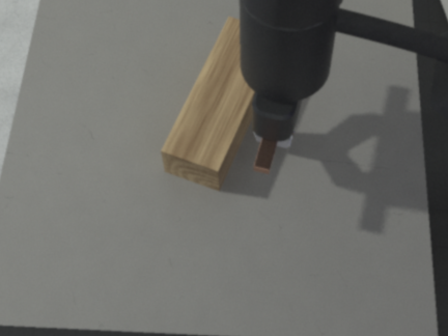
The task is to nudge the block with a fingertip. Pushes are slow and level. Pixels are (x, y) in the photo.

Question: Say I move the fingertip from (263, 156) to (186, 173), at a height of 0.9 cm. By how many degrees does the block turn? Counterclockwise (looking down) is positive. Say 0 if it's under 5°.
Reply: -26
